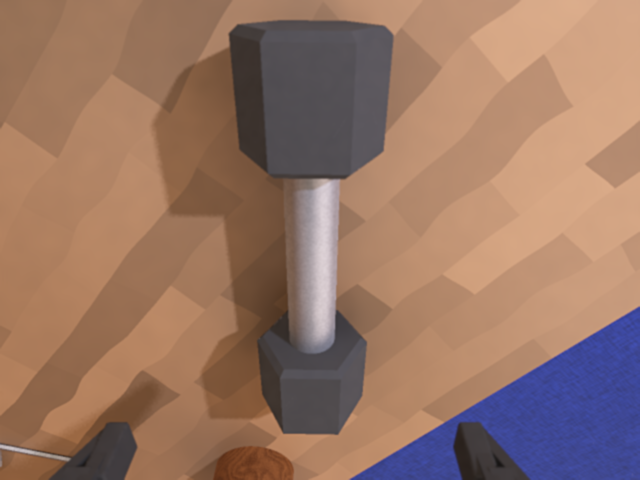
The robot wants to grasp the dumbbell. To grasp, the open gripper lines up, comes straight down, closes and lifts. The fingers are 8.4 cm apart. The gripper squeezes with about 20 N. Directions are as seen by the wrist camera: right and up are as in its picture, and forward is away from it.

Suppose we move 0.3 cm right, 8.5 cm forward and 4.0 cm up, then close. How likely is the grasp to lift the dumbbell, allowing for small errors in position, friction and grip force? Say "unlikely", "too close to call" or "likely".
unlikely

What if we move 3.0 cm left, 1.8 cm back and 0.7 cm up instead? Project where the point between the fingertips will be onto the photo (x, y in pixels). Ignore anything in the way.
[151, 439]

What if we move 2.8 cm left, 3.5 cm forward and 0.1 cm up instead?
[216, 385]
